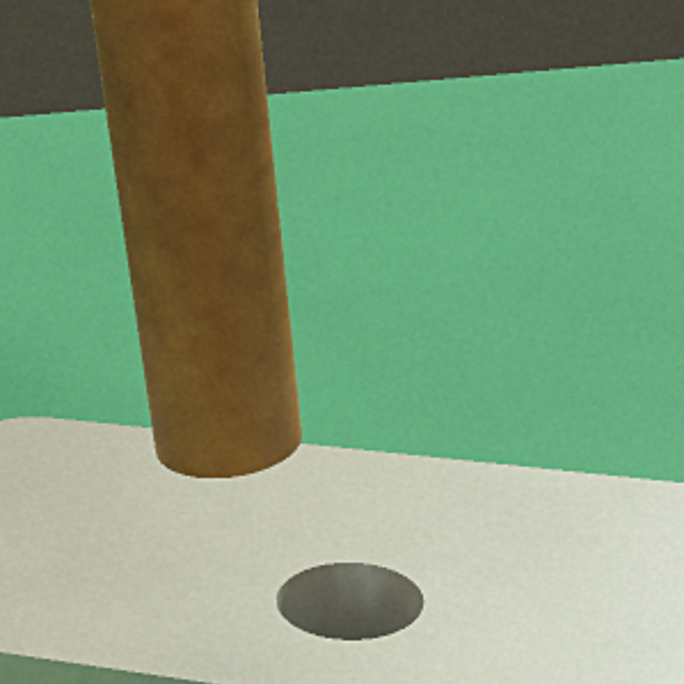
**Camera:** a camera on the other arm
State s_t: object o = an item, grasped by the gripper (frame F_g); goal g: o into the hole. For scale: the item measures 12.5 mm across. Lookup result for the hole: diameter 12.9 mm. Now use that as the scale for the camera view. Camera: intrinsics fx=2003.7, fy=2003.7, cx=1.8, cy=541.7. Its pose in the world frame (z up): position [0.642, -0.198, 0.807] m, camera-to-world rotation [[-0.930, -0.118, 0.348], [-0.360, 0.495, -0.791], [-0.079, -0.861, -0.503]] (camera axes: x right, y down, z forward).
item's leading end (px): x=228, y=441
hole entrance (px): x=349, y=600
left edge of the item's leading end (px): x=155, y=448
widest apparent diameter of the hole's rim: 147 px
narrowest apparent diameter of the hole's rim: 77 px
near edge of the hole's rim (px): x=351, y=640
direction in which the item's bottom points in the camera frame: [0.17, 0.85, 0.50]
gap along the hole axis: 16.3 mm
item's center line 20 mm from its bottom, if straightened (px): x=222, y=220
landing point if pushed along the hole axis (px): x=232, y=604
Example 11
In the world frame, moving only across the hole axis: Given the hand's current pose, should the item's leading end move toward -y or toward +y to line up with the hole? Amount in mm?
3.1 mm -y
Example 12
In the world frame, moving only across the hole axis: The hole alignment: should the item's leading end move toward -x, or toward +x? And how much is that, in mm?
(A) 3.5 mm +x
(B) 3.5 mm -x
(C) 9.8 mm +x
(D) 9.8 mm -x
D
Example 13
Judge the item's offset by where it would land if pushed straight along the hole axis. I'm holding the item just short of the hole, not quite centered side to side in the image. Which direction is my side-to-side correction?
Rightward.
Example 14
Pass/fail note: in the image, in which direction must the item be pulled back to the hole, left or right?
Right
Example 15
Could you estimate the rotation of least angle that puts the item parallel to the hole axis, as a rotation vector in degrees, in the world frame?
[2, -5, 0]
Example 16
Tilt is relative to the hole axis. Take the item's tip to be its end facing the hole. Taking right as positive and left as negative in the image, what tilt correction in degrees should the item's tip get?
-5°
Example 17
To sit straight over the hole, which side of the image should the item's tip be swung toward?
Left
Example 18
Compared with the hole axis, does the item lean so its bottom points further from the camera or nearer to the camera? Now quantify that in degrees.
1 deg further
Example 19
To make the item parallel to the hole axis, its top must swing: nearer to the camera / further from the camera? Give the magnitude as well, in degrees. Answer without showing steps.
1 deg further
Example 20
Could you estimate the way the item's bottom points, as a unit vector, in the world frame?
[-0.08, -0.03, -1.00]
